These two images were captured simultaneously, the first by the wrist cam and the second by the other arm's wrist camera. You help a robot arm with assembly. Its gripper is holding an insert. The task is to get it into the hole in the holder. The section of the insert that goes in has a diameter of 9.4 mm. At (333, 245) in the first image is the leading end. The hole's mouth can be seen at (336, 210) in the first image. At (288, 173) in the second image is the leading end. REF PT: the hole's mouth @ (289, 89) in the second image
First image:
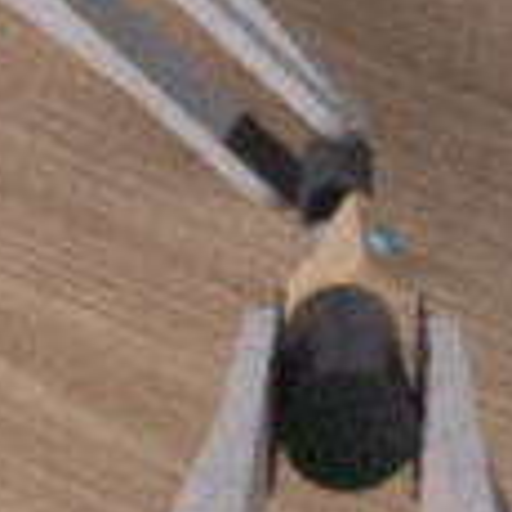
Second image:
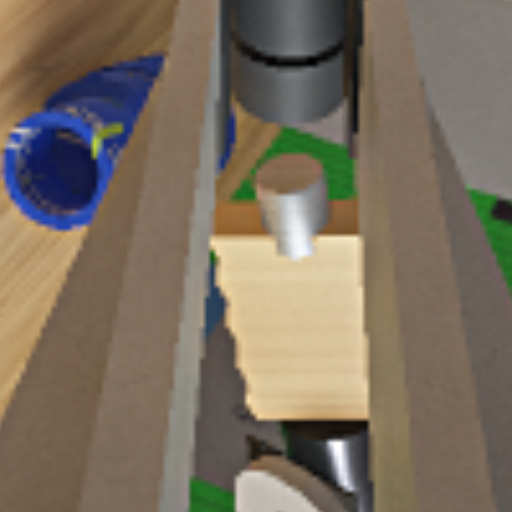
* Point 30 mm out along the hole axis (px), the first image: (331, 291)
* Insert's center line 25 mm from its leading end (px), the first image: (337, 294)
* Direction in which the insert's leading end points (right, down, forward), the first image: [-0.03, -0.20, 0.98]
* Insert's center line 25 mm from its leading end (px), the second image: (314, 312)
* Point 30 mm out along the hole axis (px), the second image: (287, 259)
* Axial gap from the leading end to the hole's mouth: 13.9 mm
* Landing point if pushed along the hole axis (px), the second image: (289, 90)
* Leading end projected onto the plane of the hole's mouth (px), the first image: (335, 210)
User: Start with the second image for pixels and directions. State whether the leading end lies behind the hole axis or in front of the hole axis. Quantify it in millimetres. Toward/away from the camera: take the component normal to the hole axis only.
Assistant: 0.1 mm in front
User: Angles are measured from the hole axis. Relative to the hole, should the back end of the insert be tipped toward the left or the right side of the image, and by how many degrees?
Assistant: Toward the left side, 9 degrees
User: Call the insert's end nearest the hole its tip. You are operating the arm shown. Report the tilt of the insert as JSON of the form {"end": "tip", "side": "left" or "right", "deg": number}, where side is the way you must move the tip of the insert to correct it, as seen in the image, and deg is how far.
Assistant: {"end": "tip", "side": "right", "deg": 9}
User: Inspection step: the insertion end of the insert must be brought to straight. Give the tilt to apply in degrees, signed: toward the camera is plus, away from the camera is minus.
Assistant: 4°
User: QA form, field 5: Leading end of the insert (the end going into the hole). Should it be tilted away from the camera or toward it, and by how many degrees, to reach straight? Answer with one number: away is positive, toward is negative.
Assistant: -4°
